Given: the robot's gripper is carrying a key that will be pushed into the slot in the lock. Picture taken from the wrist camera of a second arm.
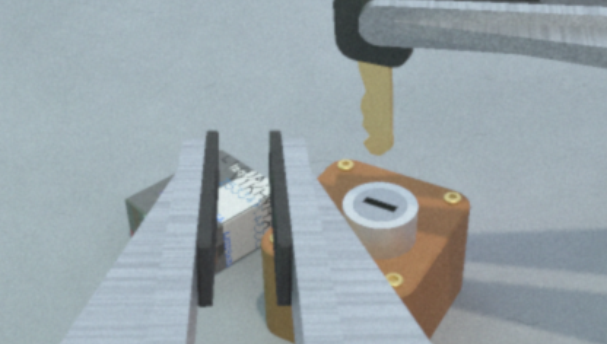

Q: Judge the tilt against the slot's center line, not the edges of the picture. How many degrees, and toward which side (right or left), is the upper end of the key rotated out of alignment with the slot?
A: 3° to the left
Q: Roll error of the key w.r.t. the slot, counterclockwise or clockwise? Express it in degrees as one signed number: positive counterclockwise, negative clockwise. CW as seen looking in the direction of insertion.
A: 2
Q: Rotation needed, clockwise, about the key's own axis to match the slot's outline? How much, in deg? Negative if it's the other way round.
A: 2
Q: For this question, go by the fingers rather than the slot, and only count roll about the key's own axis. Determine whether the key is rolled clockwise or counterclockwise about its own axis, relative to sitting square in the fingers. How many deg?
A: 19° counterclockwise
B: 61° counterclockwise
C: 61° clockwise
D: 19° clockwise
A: D
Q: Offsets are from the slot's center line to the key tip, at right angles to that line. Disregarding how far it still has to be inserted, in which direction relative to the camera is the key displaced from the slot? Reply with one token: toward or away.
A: away
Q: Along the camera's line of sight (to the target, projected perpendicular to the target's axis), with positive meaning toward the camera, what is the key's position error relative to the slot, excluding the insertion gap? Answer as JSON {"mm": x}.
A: {"mm": -1.1}
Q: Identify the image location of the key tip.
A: [376, 153]
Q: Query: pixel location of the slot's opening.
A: [380, 204]
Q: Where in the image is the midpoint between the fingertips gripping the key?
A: [363, 7]
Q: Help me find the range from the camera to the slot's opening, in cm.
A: 24.2 cm
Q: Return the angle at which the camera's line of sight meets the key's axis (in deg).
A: 54°
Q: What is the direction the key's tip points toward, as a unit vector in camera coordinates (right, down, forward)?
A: [0.09, 0.81, 0.58]
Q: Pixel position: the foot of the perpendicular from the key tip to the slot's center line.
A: [381, 155]
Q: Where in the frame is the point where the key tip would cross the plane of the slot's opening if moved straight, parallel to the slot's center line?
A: [375, 201]
